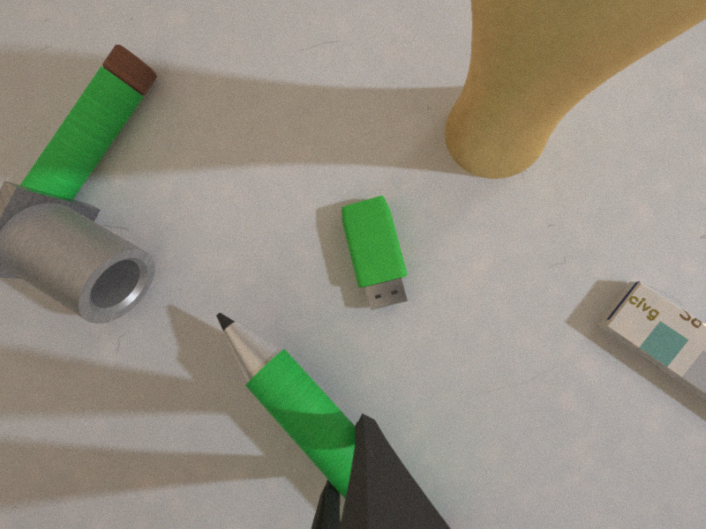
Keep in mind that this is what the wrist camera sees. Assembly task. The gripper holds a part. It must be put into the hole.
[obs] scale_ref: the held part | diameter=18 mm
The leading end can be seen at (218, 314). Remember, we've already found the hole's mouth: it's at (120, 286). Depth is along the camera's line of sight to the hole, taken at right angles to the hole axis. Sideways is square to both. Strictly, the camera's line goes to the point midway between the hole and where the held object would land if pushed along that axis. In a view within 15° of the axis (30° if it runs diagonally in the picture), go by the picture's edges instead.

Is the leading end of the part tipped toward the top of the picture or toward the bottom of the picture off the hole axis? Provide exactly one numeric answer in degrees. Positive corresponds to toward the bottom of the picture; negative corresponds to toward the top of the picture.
-16
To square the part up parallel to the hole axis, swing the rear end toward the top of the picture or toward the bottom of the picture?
up
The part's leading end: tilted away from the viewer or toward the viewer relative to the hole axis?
toward
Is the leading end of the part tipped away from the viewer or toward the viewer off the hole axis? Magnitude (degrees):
10 deg toward
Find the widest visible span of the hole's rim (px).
59
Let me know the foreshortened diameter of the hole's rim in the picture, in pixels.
35
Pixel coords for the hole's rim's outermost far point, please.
(135, 294)
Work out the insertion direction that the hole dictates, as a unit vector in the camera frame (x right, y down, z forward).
[-0.87, -0.45, 0.19]
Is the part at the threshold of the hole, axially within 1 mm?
no
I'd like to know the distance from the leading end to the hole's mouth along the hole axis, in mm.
41.1
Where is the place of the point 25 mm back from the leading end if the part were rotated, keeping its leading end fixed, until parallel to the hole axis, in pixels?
(276, 348)
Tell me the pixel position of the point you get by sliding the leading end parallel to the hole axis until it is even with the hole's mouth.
(131, 263)
